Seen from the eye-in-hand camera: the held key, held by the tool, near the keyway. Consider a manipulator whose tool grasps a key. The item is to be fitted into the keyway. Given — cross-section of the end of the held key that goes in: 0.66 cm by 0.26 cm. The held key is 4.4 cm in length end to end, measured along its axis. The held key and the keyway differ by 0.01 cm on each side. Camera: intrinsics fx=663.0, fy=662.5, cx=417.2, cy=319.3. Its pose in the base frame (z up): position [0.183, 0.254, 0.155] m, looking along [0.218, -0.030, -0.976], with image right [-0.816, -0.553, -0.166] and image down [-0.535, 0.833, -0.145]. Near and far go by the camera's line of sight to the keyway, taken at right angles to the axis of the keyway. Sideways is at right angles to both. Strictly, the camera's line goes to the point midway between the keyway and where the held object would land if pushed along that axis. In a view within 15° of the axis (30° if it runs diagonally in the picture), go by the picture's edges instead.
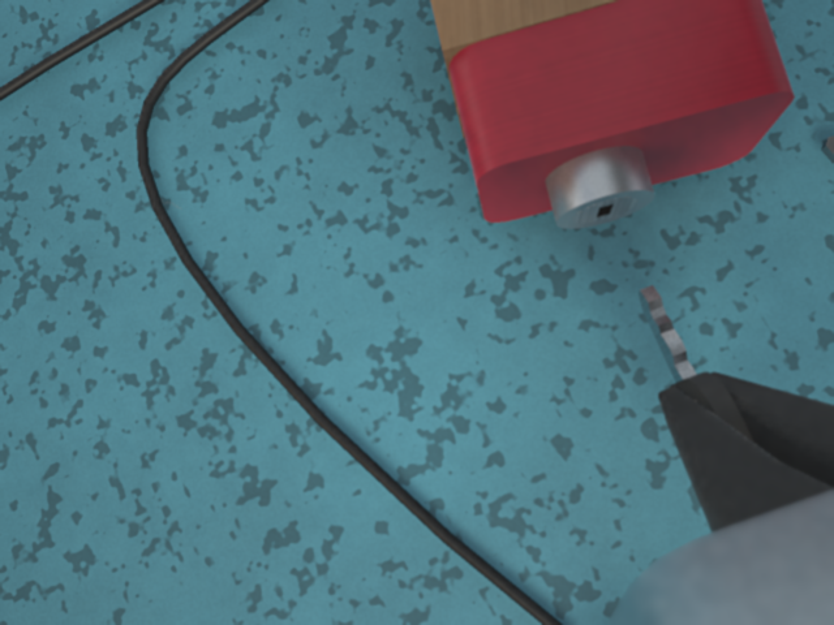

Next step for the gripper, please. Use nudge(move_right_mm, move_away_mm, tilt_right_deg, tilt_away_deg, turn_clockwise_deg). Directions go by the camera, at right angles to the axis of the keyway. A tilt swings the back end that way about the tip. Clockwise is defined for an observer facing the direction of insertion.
nudge(-3.3, -0.3, -9, 1, -3)
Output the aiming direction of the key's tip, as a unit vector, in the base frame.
[0.81, -0.58, -0.04]
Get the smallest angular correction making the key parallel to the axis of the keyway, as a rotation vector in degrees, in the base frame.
[-2, -2, -8]
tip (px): (645, 288)
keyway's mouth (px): (604, 210)
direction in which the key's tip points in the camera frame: [-0.33, -0.91, 0.24]
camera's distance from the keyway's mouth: 13.7 cm
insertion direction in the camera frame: [-0.21, -0.96, 0.18]
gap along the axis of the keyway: 17 mm
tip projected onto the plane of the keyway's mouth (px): (622, 205)
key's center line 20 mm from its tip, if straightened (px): (674, 391)
